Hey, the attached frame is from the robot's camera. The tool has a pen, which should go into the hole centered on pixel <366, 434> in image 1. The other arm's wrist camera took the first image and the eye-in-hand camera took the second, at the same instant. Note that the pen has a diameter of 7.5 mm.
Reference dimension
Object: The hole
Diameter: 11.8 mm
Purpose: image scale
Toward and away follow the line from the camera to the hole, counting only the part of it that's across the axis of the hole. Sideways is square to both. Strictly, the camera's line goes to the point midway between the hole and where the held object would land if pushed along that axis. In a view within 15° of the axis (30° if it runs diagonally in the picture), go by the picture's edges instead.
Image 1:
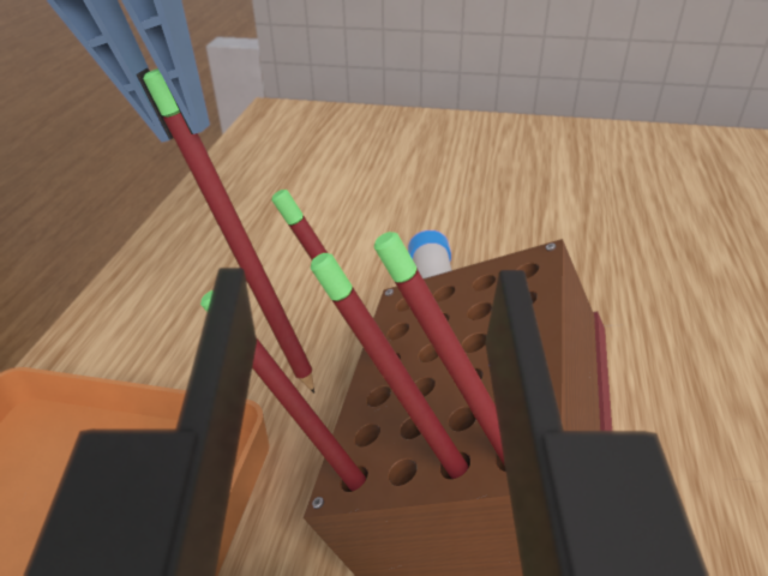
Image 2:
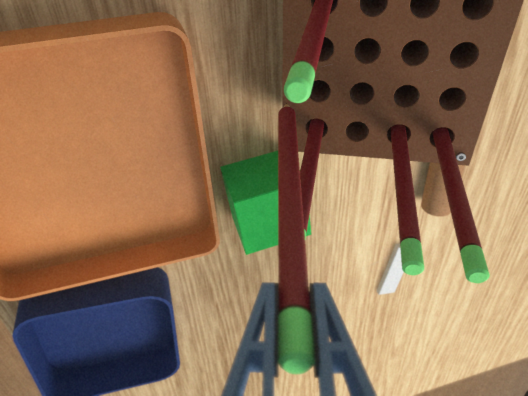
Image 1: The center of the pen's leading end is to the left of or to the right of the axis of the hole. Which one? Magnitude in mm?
left, 6.9 mm
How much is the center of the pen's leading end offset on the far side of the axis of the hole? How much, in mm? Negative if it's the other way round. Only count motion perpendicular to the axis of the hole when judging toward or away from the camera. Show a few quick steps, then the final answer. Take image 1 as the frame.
Image 1: leading end at [314, 392], hole at [366, 434]
Image 2: leading end at [286, 104], hole at [318, 91]
Let g be the gap along the axis, d the offset away from image 1's camera, and s the offset to the right in image 1
s ≈ -6.9 mm
In image 1 it looks 26.3 mm out along the axis: 0.79 g + 0.62 d + 0.01 s = 26.3
In image 2 it looks 8.2 mm out along the axis: 0.42 g - 0.59 d - 0.69 s = 8.2
Solving: g = 24.3 mm, d = 11.5 mm
So: 11.5
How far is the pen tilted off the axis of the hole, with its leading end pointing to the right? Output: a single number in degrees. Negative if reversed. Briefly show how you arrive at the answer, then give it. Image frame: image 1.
Leading end at [314, 392]
50 mm back along its center line: [264, 293]
If it were straight, that would be at [244, 301]
The difference has a component of 20.8 px to the right
At about 2.76 px/mm, that's 20.8 / 2.76 = 7.5 mm
Its tail end leans asin(7.5 / 50) = 9° that way, so its leading end points to the left
So: -9
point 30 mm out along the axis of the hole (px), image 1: [330, 385]
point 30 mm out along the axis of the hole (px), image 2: [312, 119]
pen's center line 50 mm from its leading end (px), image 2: [288, 160]
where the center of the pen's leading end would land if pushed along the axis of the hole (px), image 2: [293, 82]
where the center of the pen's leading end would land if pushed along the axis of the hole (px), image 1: [343, 431]
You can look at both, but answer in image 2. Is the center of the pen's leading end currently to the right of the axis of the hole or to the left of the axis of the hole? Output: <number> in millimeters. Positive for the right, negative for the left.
-13.3
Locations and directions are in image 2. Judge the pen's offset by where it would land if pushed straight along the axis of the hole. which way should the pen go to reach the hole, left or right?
right
